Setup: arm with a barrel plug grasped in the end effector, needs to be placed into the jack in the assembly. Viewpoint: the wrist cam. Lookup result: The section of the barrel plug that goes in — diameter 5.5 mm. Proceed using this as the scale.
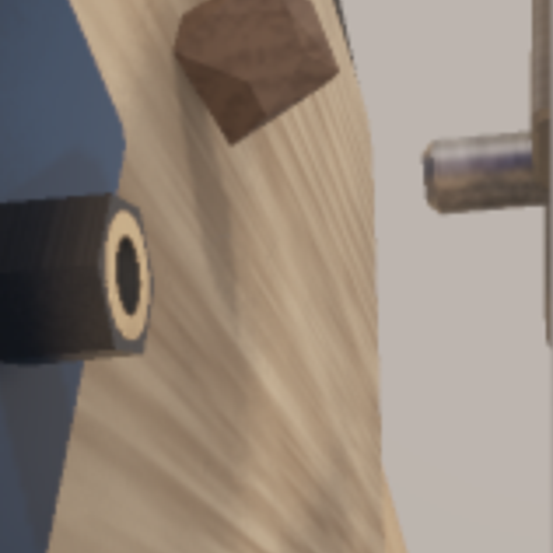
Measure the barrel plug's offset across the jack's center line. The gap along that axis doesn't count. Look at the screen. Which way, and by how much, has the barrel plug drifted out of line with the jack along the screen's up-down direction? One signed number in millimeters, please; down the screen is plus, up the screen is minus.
-5 mm
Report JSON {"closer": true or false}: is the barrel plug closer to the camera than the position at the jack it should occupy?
{"closer": true}
